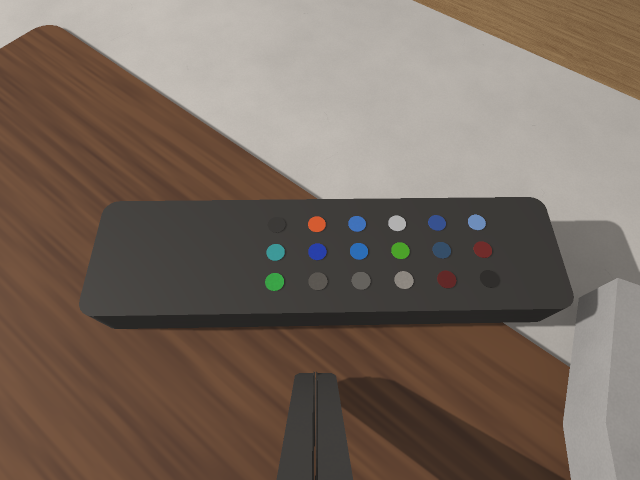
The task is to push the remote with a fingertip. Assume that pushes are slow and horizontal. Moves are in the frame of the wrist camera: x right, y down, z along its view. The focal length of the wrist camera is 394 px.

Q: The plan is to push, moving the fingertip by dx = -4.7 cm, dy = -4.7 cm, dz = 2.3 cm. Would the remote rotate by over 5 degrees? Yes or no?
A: Yes

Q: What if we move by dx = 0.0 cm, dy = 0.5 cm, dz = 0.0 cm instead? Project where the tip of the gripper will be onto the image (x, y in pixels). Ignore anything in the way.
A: [315, 392]
